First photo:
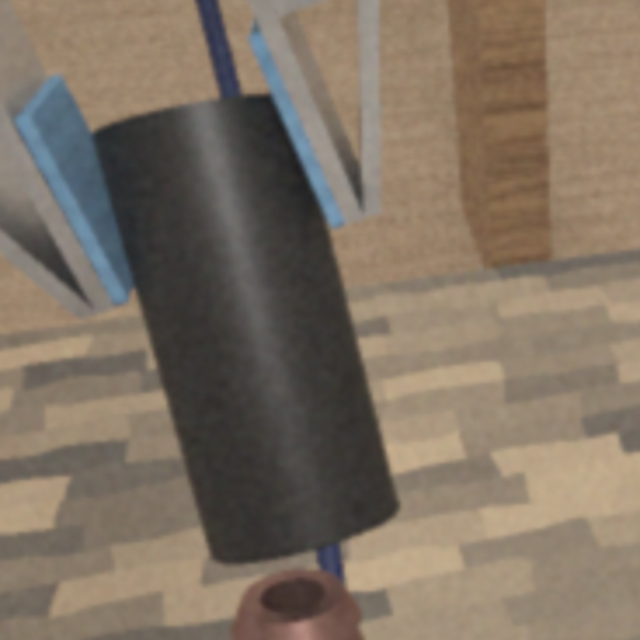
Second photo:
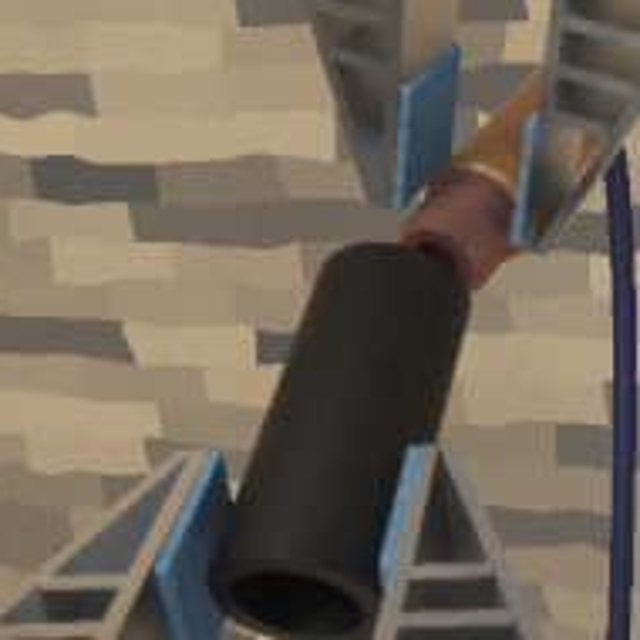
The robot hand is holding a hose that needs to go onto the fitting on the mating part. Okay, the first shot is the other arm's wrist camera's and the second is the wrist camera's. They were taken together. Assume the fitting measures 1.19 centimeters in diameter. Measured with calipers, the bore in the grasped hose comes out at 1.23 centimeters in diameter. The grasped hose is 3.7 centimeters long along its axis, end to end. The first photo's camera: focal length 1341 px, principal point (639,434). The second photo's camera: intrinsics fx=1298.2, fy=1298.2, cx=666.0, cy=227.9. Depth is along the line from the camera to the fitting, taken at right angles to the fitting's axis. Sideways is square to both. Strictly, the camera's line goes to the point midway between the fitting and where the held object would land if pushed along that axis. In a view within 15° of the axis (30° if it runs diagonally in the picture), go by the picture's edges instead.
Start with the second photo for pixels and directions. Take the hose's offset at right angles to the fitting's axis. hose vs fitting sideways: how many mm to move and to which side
1.3 mm, right
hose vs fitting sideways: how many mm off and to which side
1.3 mm, left
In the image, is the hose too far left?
Yes
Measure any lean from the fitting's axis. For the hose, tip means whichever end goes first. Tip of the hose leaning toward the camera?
Yes
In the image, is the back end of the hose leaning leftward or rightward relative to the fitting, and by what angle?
Rightward, 19°
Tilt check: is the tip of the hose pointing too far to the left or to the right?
left
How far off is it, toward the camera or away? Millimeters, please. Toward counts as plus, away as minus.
-1.5 mm
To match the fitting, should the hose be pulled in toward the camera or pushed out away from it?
Pulled in
